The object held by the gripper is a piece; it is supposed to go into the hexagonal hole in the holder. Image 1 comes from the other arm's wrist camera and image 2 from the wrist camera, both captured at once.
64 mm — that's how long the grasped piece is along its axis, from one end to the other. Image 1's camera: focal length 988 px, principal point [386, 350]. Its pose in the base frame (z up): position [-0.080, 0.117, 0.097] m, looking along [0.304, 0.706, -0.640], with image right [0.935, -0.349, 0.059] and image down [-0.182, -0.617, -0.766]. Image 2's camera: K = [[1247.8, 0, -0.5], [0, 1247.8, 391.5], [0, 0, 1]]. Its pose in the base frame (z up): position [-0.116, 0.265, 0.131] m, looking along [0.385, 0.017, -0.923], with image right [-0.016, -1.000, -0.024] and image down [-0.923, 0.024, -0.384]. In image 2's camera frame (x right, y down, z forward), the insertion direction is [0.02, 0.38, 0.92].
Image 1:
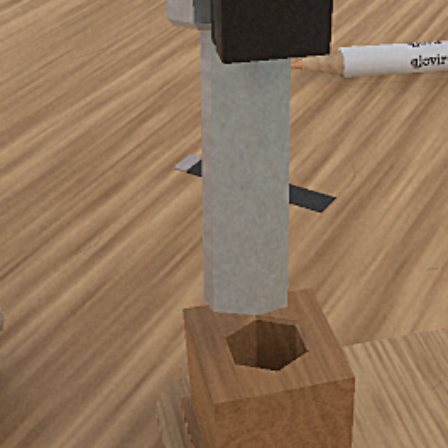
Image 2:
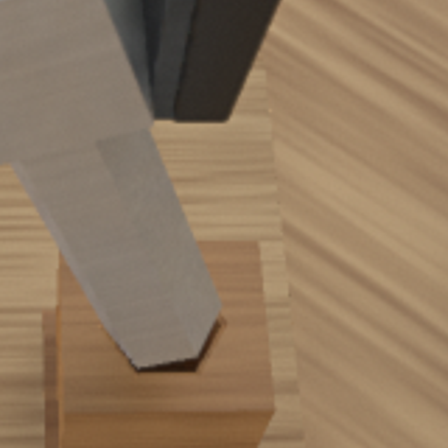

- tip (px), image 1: [245, 302]
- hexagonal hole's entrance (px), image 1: [266, 341]
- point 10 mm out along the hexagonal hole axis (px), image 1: [265, 295]
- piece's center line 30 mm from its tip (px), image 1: [245, 122]
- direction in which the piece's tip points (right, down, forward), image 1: [-0.05, 0.94, 0.33]
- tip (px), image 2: [163, 317]
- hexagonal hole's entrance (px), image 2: [163, 324]
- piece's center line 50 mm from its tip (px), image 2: [20, 30]
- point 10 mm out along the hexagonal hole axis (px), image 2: [172, 288]
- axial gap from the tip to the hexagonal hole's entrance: 8 mm
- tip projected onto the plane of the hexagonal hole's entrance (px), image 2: [156, 346]
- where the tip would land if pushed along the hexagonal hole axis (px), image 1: [247, 341]
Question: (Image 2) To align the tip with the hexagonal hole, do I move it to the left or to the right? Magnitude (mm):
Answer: 0 mm
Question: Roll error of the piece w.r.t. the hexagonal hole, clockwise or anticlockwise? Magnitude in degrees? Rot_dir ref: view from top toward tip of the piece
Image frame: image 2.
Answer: anticlockwise, 1 degree
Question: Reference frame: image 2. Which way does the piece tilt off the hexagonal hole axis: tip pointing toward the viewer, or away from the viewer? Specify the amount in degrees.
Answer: toward, 2 degrees
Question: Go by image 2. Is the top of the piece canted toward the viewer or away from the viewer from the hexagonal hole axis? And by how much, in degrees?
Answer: away, 2 degrees
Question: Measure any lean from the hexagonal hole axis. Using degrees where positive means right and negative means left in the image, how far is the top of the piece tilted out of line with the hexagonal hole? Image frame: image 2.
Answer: -21°
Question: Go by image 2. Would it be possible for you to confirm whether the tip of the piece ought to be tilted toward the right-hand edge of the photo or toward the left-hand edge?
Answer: It ought to be tilted toward the left-hand edge.
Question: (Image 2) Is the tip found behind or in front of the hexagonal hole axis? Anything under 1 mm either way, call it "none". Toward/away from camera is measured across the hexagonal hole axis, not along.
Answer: in front
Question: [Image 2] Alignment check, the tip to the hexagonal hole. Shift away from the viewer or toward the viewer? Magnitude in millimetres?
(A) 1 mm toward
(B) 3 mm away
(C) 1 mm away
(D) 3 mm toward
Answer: B
